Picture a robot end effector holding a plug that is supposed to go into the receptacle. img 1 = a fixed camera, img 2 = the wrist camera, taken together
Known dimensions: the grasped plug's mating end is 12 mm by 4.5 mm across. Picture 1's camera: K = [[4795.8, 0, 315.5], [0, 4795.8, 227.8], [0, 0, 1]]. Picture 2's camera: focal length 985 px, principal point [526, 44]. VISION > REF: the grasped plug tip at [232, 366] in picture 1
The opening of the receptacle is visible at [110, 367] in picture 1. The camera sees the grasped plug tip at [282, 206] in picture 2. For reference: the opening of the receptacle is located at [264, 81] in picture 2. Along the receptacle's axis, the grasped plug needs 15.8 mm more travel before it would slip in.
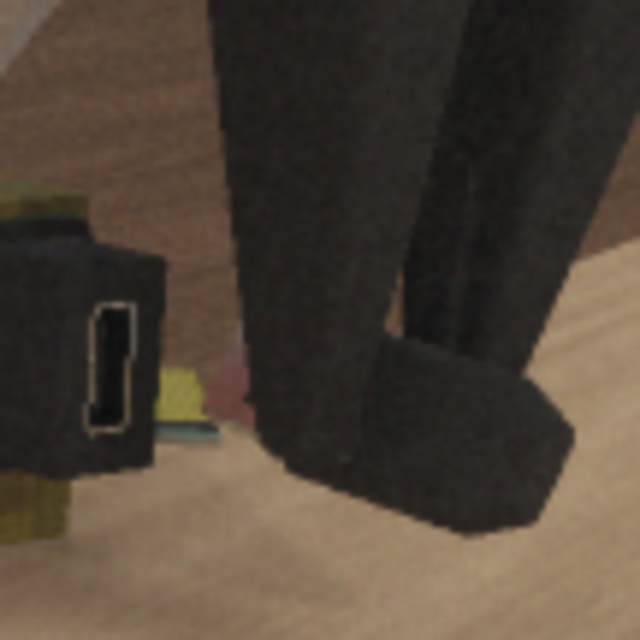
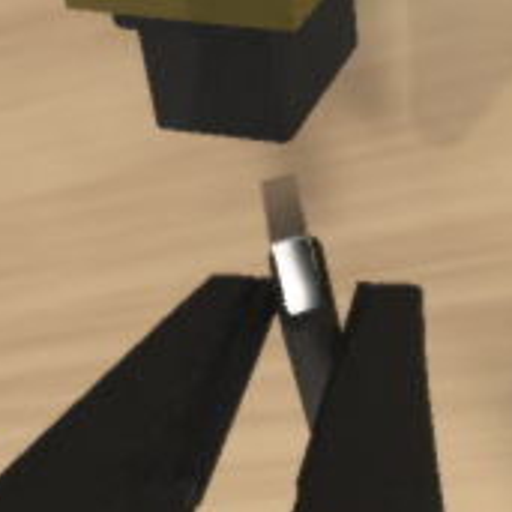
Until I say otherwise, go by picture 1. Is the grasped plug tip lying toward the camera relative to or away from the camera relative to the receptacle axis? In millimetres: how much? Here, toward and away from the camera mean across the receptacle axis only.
0.9 mm away

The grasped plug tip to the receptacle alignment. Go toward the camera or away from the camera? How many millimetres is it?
0.9 mm toward

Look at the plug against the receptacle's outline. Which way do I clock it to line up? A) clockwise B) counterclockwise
B

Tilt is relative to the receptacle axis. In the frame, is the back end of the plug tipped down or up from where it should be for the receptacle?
down

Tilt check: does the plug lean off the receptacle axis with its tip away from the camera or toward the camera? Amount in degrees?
4° toward

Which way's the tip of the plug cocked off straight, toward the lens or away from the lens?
Toward

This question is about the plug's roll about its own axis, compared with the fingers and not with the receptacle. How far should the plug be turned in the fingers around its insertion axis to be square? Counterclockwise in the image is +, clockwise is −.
22°

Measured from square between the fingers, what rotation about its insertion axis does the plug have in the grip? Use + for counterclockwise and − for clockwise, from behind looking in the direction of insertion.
-22°

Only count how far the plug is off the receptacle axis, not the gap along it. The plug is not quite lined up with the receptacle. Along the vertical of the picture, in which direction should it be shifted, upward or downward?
Downward
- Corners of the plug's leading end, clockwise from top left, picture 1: [247, 306], [269, 323], [218, 427], [196, 410]
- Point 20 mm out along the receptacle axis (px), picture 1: [250, 402]
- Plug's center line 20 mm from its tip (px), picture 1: [383, 418]
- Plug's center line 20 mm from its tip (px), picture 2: [310, 319]
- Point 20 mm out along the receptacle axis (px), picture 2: [283, 218]
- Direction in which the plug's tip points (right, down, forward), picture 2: [-0.05, -0.83, -0.55]
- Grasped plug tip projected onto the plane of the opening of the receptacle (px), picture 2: [267, 95]
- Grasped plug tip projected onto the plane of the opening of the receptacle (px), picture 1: [122, 340]

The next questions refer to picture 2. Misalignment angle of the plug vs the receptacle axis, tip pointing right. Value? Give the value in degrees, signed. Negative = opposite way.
-5

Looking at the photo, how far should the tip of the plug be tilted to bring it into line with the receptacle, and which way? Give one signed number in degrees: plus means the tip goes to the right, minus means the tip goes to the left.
5°
